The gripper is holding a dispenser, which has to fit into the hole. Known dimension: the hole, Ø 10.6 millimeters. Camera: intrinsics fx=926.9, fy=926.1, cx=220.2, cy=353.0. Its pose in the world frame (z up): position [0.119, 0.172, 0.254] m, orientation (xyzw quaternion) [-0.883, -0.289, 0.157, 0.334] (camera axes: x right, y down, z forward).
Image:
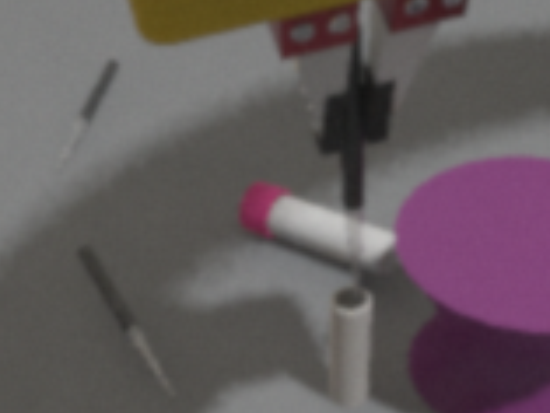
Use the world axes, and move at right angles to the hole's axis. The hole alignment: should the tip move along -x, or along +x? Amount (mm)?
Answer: -x, 4.0 mm
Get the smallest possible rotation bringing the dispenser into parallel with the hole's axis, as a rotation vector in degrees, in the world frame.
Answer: [-4, 0, 0]
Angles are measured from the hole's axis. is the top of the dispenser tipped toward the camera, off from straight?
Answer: yes
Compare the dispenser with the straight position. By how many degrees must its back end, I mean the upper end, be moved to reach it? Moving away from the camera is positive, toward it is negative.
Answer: +3°
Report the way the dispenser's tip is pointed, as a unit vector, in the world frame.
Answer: [0.00, 0.07, -1.00]
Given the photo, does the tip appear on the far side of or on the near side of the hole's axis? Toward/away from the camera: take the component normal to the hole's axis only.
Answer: Near side
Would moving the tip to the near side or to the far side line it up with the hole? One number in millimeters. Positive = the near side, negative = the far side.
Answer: -4.7
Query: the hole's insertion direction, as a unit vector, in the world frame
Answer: [0.00, 0.00, -1.00]
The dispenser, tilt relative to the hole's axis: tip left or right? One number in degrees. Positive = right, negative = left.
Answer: 2
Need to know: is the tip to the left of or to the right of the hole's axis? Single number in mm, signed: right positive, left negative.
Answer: 1.8
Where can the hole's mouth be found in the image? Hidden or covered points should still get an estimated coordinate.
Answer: (350, 299)
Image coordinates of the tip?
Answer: (356, 297)
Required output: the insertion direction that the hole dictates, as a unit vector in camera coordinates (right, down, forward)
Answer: [0.08, 0.68, 0.73]
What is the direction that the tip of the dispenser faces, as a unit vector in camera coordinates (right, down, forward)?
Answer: [0.13, 0.64, 0.76]
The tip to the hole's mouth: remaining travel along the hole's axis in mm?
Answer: 5.2 mm
